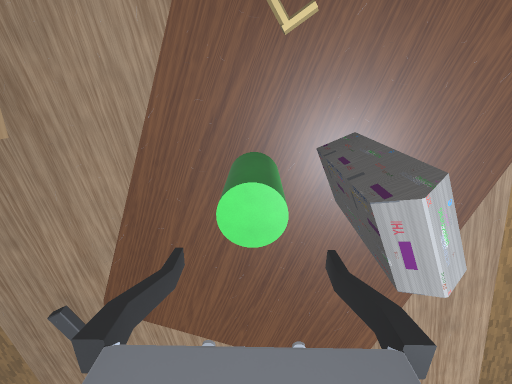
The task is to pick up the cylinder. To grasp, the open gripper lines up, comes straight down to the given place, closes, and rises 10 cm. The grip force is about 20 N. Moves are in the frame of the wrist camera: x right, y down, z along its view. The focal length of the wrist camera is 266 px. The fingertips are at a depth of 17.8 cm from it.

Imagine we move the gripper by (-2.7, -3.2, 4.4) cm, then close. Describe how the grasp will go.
A finger hits the cylinder on the way in.

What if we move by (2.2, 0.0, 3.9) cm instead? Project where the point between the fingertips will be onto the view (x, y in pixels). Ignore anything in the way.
(282, 245)

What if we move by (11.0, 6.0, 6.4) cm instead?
(376, 306)
